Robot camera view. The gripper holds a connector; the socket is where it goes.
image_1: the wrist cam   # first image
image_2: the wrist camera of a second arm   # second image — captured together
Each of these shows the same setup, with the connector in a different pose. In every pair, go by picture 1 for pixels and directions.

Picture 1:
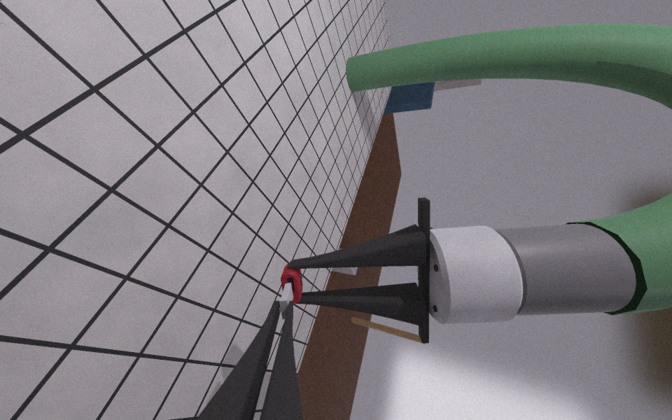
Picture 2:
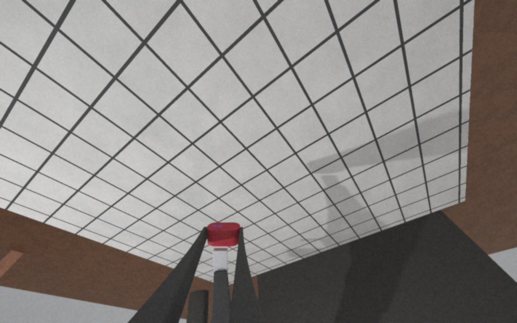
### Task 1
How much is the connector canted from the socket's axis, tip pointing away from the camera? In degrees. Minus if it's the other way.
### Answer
0
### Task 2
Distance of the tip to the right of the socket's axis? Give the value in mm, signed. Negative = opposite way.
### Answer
-0.2
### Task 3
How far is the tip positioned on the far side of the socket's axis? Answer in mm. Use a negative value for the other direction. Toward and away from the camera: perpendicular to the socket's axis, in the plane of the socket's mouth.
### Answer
0.3
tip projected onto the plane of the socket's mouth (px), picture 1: [290, 285]
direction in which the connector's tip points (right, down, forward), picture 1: [-0.05, -0.25, 0.97]

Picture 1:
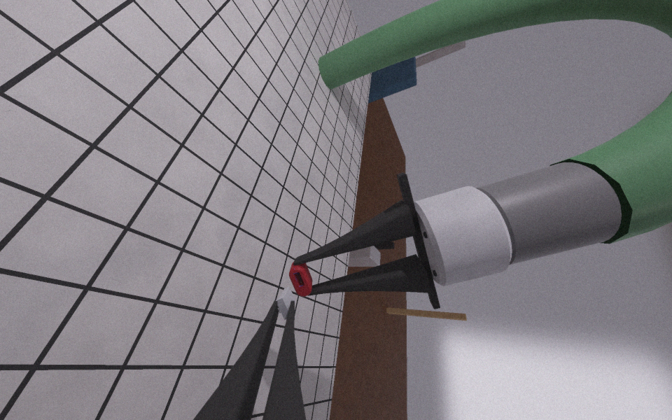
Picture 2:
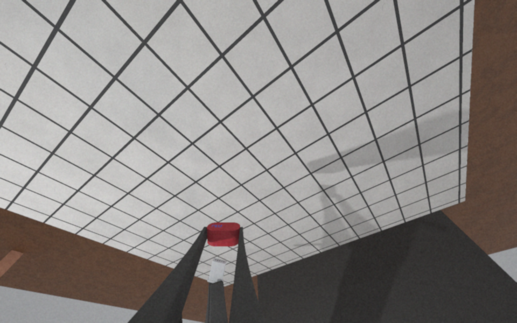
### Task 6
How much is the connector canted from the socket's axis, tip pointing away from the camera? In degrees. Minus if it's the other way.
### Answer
11
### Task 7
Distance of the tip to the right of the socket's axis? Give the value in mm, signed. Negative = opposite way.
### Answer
-4.6
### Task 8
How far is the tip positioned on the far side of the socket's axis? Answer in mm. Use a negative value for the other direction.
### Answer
1.2
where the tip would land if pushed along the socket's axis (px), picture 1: [293, 279]
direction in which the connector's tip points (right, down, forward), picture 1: [0.00, -0.04, 1.00]

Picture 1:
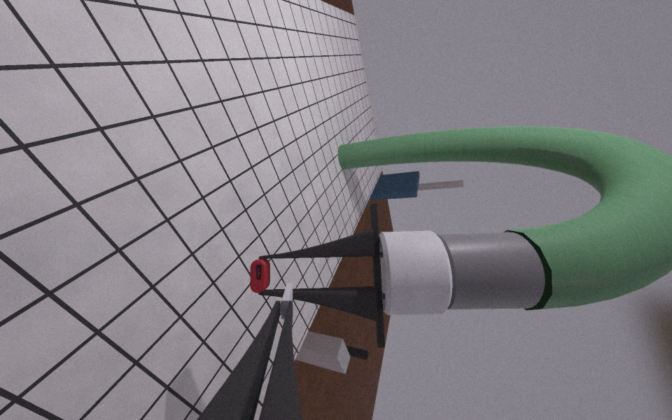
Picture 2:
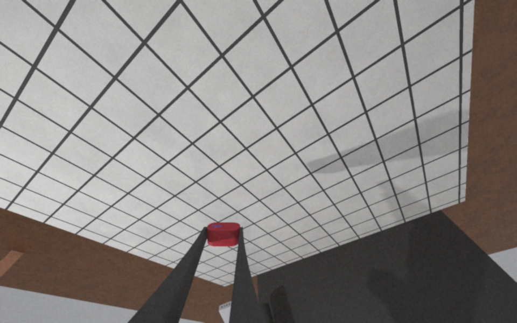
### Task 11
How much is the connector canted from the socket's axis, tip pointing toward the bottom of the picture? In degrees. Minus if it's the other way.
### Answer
-22
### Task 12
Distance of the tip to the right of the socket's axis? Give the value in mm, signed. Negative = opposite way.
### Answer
32.9
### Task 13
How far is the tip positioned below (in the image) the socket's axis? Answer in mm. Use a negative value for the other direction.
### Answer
9.7
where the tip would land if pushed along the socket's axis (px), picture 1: [294, 283]
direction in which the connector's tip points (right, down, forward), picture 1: [-0.05, -0.25, 0.97]
